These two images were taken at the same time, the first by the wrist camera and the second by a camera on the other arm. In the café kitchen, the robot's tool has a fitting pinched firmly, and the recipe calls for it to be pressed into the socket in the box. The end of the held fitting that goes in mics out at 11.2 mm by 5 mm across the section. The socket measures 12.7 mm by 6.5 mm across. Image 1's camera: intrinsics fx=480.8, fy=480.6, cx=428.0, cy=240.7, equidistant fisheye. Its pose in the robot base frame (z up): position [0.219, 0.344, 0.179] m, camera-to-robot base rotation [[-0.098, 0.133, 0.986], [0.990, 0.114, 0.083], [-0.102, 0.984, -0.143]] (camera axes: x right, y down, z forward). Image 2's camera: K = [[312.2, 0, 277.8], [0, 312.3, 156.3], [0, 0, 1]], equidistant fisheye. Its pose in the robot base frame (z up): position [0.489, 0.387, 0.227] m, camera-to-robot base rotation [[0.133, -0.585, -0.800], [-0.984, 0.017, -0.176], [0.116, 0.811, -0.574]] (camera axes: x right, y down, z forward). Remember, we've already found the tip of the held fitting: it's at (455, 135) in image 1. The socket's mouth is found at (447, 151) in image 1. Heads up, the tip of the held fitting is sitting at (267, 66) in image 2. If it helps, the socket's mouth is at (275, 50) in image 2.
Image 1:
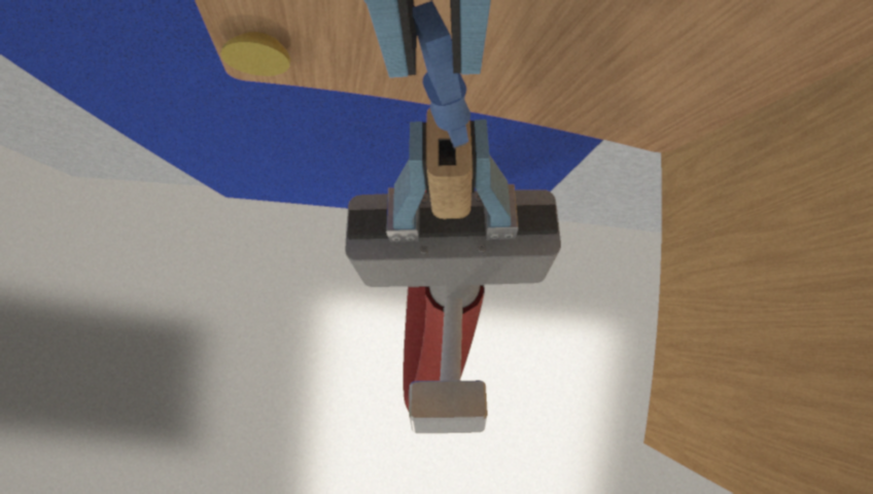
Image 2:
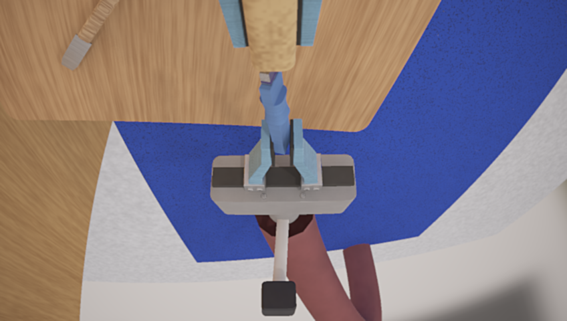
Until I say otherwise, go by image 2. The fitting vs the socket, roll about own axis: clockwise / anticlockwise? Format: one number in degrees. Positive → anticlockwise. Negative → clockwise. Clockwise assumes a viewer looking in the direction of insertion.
19
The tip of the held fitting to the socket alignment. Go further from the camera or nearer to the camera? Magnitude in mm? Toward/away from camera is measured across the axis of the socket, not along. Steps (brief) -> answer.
Image 2: leading end at (267, 66), socket at (275, 50)
Image 1: leading end at (455, 135), socket at (447, 151)
Let g be the gap along the axis, d the offset away from image 2's camera, and s the offset to the right in image 2
s ≈ -3.9 mm
In image 2 it looks 7.4 mm out along the axis: 0.66 g - 0.75 d - 0.02 s = 7.4
In image 1 it looks 6.2 mm out along the axis: 0.54 g + 0.84 d + 0.07 s = 6.2
Solving: g = 11.5 mm, d = 0.3 mm
So: nearer, 0.3 mm
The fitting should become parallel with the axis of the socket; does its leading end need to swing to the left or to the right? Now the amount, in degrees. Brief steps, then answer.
Leading end at (267, 66)
50 mm back along its center line: (279, 126)
If it were straight, that would be at (272, 116)
The difference has a component of 6.7 px to the right
At about 1.65 px/mm, that's 6.7 / 1.65 = 4.1 mm
Its rear end leans asin(4.1 / 50) = 5° that way, so its leading end points to the left
So: right, 5°
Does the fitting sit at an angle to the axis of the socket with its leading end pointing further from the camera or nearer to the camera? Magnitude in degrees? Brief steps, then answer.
Leading end at (267, 66)
50 mm back along its center line: (279, 126)
If it were straight, that would be at (272, 116)
The difference has a component of 10.2 px nearer to the camera
At about 1.45 px/mm, that's 10.2 / 1.45 = 7.0 mm
Its rear end leans asin(7.0 / 50) = 8° that way, so its leading end points further from the camera
So: further, 8°
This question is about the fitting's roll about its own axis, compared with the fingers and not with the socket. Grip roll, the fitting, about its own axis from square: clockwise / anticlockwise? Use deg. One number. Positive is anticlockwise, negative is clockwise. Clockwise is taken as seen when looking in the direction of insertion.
19
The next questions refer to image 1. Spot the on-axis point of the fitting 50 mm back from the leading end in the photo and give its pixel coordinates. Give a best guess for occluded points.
(439, 64)
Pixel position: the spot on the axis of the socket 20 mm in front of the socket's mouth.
(445, 123)
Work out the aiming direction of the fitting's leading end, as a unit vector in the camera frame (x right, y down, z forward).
[0.15, 0.24, 0.96]
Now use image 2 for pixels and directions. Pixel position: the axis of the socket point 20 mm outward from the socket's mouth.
(276, 76)
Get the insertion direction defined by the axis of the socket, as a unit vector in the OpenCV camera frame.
[-0.02, -0.37, -0.93]
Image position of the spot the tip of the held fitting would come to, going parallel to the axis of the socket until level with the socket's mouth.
(266, 50)
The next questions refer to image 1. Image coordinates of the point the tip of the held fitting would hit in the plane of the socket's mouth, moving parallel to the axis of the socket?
(456, 151)
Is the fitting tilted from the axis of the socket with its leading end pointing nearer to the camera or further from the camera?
further
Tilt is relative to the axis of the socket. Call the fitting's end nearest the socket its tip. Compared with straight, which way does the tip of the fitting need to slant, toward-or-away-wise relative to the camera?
Toward the camera
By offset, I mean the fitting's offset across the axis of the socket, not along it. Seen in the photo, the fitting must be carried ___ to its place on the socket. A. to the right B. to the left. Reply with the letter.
B
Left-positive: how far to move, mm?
3.9 mm
